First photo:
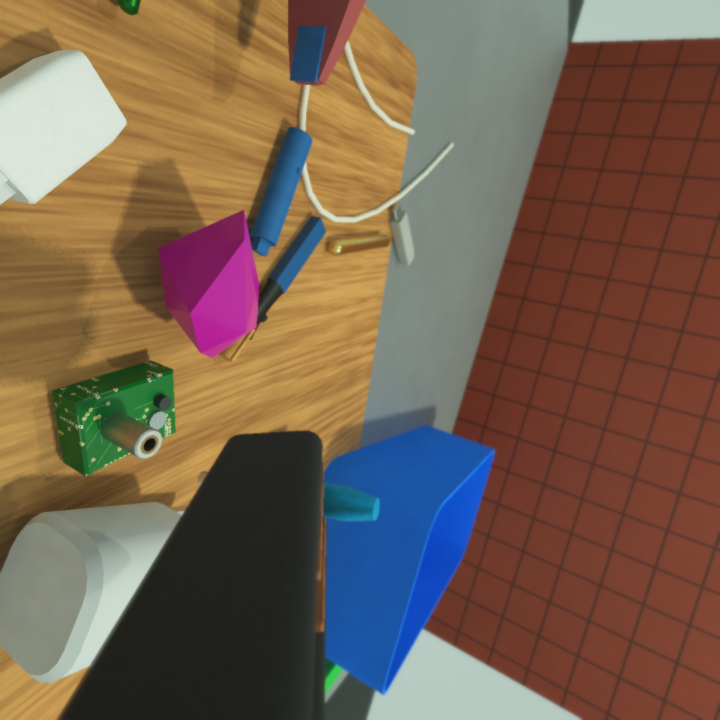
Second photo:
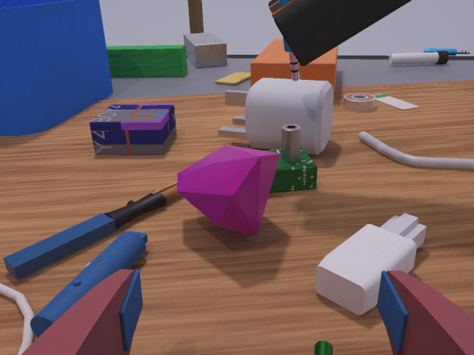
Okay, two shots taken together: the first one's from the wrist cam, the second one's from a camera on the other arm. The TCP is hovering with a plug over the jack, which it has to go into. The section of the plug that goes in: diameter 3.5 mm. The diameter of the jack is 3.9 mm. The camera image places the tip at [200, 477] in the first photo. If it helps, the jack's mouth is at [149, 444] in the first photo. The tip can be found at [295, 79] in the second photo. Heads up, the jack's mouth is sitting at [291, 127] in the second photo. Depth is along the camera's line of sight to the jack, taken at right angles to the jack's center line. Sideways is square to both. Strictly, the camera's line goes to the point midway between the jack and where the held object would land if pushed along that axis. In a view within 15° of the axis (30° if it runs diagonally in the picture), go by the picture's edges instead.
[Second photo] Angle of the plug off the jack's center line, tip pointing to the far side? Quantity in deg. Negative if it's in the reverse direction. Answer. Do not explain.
12

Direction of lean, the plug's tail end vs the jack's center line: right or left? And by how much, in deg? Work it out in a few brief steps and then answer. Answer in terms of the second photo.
Tip at [295, 79]
30 mm back along its center line: [289, 9]
If it were straight, that would be at [297, 5]
The difference has a component of 8.0 px left
At about 2.53 px/mm, that's 8.0 / 2.53 = 3.2 mm
Its tail end leans asin(3.2 / 30) = 6° that way, so its tip points right
Final answer: Left, 6°

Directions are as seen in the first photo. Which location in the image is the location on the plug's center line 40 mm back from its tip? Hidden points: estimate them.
[348, 504]

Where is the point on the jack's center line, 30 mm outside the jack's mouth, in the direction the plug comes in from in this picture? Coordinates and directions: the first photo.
[230, 487]

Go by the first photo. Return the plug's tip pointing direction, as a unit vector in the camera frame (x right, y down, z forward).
[-0.94, -0.05, 0.34]

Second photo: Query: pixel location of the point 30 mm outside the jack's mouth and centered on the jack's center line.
[292, 59]

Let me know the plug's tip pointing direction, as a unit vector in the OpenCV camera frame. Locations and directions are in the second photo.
[0.16, 0.79, 0.59]

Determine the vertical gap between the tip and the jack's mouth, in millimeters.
21.3 mm

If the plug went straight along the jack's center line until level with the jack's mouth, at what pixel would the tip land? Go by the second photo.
[294, 126]

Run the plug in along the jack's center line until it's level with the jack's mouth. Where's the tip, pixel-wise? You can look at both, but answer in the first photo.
[144, 447]
